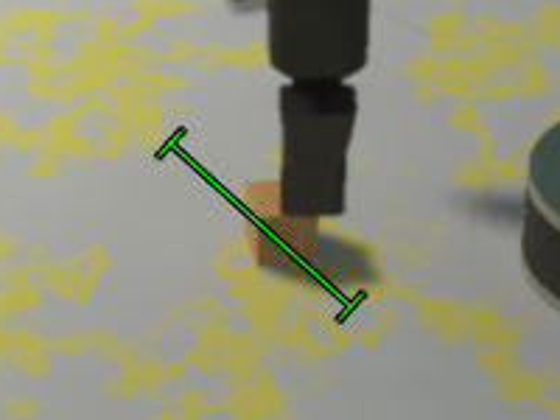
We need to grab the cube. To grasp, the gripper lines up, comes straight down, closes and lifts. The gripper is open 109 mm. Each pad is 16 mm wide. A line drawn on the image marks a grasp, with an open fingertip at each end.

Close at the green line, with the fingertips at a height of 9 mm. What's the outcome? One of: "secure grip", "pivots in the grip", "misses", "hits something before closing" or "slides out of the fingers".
secure grip
